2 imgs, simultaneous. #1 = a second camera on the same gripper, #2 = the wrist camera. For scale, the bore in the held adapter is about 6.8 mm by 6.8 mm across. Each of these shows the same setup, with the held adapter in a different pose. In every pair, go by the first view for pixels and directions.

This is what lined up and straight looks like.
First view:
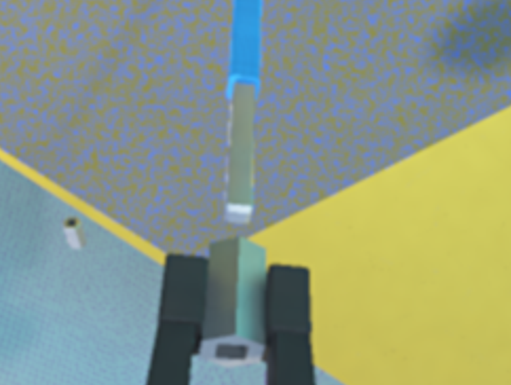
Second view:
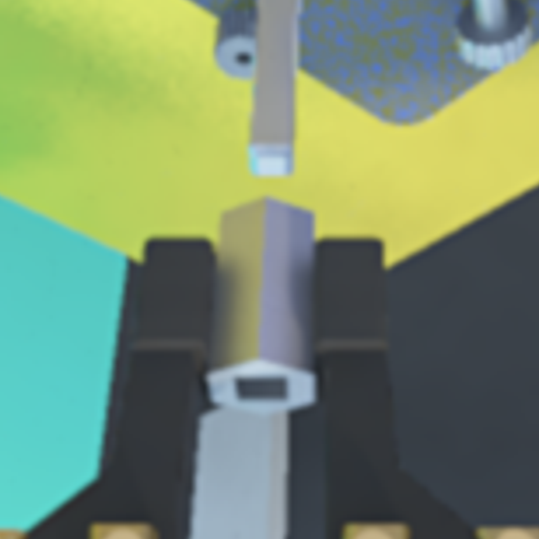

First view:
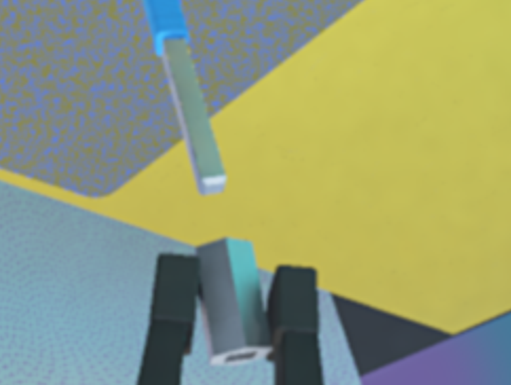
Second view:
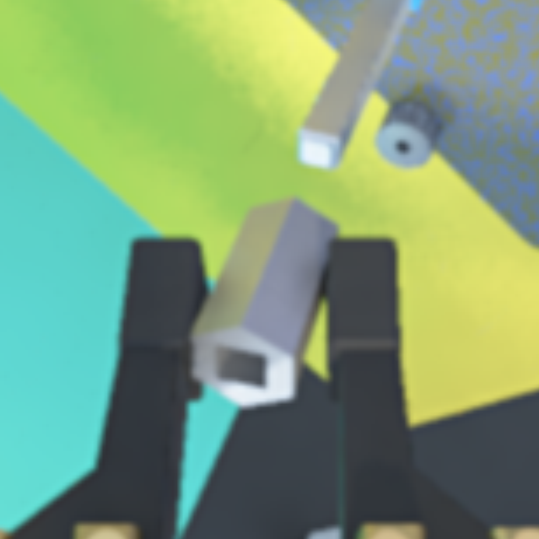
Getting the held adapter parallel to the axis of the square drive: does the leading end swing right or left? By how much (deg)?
left, 5 degrees
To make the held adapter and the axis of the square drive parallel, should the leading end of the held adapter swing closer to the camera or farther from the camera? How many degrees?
farther, 3 degrees
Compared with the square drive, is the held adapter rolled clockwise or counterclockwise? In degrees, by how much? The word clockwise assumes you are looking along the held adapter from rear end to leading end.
0 degrees
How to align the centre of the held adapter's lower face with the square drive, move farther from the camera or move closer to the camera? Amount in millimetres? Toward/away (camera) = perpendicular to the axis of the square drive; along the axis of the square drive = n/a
farther, 0.8 mm
